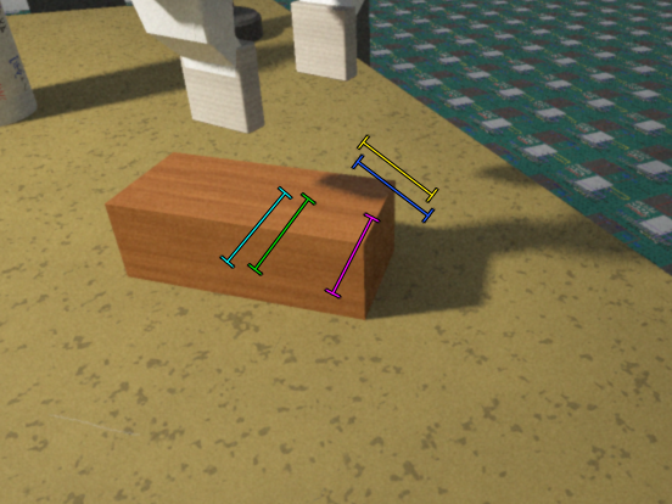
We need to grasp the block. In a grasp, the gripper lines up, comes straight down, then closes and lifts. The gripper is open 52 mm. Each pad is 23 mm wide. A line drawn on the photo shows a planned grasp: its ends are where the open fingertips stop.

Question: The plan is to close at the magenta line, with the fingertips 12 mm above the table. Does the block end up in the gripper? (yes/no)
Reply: yes
